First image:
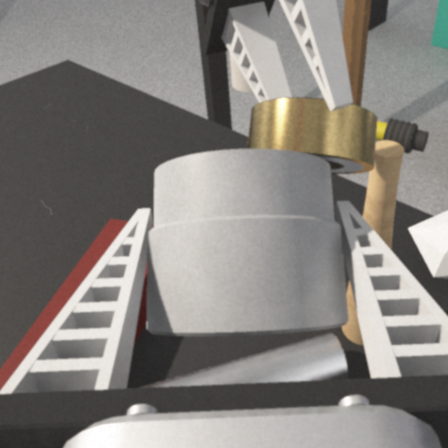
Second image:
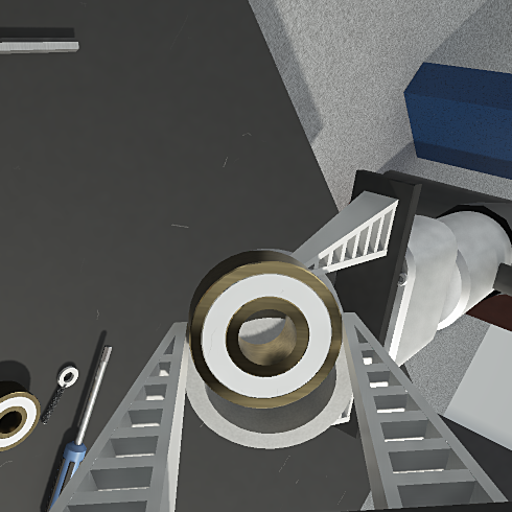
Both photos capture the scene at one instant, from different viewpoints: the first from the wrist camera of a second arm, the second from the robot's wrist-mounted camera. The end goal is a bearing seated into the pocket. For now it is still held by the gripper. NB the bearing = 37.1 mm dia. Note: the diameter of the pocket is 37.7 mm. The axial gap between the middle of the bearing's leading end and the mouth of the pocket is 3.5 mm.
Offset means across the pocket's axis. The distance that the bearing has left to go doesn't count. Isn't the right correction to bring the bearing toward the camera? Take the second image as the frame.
No
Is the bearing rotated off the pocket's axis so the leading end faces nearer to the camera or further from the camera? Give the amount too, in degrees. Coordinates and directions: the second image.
Further, 7°
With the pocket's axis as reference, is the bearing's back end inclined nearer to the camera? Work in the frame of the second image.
Yes
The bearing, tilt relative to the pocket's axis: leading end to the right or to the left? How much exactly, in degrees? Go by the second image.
Left, 8°
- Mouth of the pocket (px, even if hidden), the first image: (242, 173)
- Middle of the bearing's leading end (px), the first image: (309, 163)
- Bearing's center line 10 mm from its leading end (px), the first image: (312, 130)
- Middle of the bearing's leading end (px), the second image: (259, 319)
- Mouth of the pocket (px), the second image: (270, 378)
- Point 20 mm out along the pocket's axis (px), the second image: (272, 420)
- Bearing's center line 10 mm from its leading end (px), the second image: (265, 331)
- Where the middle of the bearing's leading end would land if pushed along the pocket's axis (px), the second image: (259, 313)
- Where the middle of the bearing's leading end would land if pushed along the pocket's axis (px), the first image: (309, 175)
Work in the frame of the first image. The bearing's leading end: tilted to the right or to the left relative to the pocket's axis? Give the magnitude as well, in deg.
Left, 9°
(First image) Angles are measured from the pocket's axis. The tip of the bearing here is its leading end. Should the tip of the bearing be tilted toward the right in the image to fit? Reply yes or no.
yes
